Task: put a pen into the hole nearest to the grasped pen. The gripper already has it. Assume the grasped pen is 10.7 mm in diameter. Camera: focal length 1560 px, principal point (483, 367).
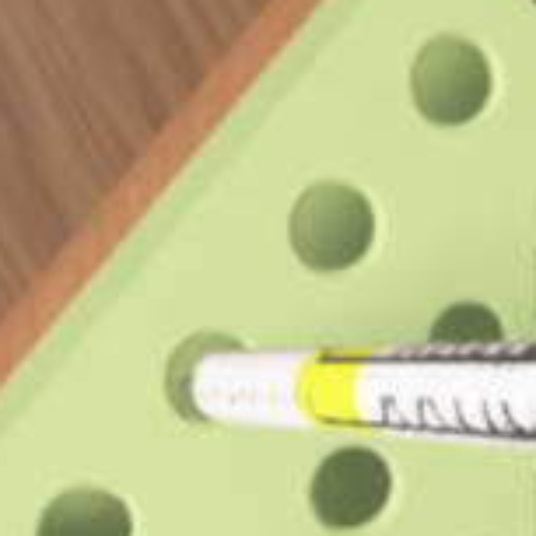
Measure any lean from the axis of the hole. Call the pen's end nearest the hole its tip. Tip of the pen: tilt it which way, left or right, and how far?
5° to the right
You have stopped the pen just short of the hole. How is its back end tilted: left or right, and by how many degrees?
Right, 5°
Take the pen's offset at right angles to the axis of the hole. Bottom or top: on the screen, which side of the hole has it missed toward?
top
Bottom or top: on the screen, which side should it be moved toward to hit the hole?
bottom
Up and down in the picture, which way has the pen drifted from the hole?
Up
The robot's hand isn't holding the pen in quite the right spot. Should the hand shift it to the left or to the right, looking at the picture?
It should shift it to the right.
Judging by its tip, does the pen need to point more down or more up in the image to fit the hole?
up
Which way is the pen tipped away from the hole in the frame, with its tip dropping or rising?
dropping
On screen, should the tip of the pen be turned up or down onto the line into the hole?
up
